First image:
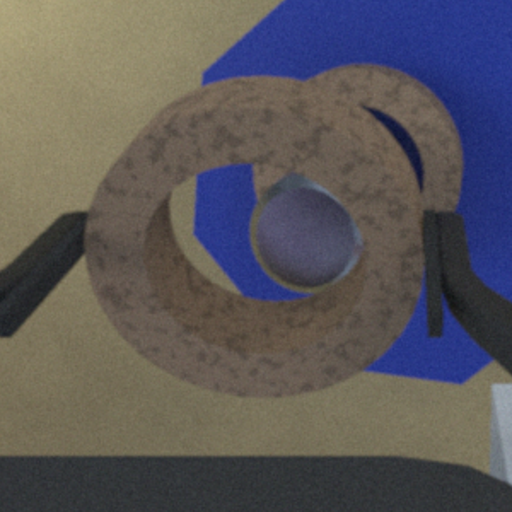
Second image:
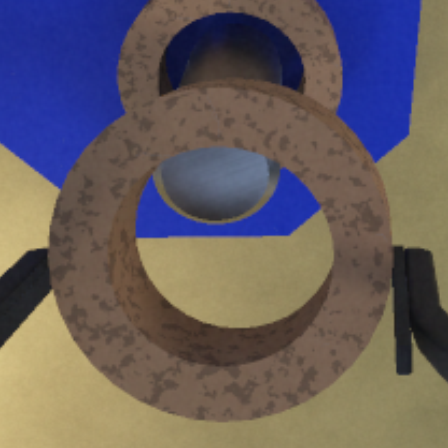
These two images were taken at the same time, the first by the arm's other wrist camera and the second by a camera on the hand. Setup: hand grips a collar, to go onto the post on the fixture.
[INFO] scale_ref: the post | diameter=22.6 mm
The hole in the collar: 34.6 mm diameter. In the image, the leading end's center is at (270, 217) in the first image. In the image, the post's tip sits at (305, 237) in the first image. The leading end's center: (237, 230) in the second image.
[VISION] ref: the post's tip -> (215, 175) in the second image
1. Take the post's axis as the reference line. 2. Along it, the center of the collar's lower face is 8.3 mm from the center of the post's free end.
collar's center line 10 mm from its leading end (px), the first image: (258, 252)
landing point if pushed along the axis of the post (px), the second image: (239, 205)
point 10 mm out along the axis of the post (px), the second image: (210, 205)
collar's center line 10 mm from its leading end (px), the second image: (224, 251)

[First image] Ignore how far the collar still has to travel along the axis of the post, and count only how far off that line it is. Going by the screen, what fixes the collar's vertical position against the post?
Bring it lower
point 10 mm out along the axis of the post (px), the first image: (289, 258)

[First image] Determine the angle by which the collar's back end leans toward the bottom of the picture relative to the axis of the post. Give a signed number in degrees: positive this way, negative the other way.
+15

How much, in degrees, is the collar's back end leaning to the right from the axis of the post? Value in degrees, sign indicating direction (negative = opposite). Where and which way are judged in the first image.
+7

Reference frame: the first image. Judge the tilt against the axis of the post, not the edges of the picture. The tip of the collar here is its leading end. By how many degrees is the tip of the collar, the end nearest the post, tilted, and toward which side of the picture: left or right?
7° to the left
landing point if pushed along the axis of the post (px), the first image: (284, 202)
